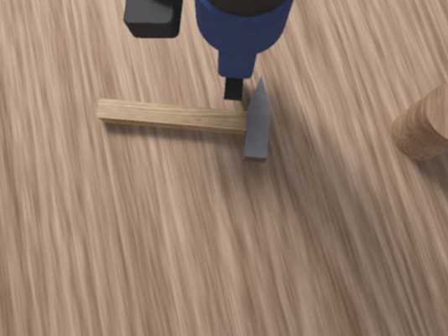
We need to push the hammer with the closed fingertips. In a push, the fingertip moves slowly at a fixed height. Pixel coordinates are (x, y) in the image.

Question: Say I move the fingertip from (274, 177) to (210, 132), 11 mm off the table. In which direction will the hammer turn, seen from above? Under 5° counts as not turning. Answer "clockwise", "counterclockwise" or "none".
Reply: clockwise

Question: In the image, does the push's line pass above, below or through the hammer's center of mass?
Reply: Below it

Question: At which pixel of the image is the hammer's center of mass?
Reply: (248, 125)

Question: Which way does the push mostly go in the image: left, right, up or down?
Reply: left
